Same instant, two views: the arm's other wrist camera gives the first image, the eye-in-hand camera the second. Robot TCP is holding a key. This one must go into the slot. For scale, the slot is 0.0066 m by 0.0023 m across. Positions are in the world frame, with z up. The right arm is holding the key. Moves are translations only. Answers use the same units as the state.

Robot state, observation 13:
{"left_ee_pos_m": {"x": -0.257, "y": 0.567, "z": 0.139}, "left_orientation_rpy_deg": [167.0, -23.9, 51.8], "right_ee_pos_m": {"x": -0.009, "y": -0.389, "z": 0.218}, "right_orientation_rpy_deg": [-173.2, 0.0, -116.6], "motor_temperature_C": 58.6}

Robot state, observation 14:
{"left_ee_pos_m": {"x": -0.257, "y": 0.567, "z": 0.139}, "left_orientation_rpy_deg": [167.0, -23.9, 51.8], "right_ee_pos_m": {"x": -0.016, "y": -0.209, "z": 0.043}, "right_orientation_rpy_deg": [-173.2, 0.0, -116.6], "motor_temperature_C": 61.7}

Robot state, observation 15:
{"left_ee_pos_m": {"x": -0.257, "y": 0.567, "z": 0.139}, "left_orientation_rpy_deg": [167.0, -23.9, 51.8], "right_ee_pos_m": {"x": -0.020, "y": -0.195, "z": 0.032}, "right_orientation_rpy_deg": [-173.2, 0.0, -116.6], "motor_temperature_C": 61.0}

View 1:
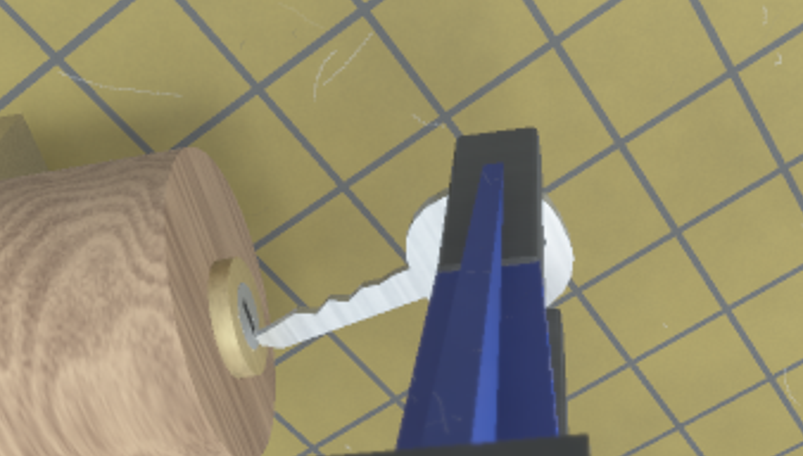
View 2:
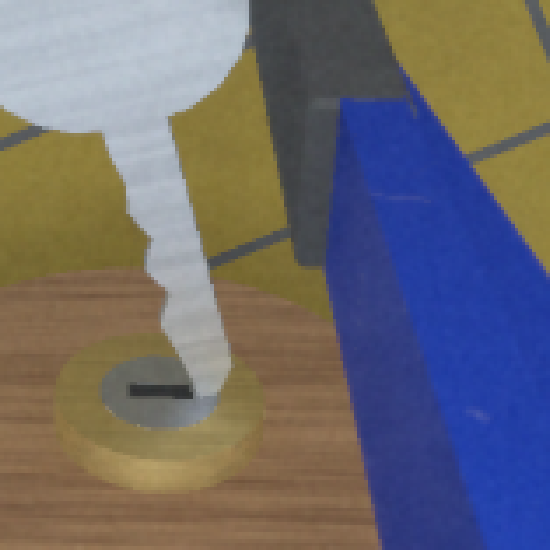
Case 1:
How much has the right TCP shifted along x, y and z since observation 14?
{"x": -0.004, "y": 0.014, "z": -0.011}
